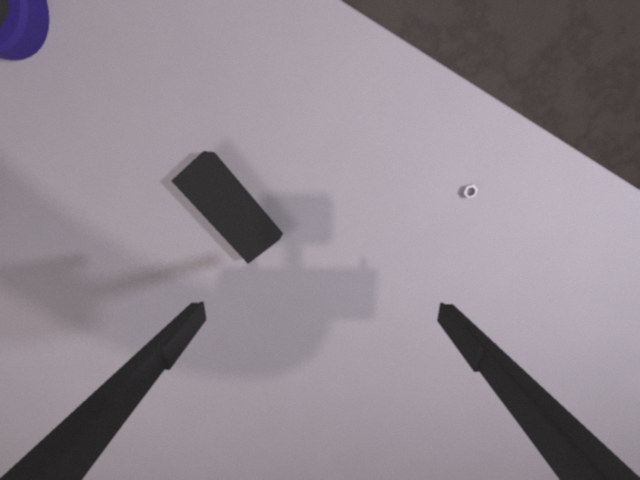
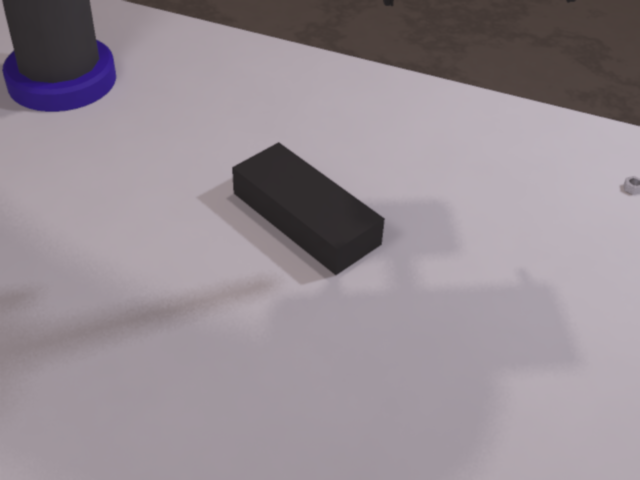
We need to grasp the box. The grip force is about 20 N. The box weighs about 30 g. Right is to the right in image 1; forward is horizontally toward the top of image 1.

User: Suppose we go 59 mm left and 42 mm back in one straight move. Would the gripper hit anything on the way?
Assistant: No.
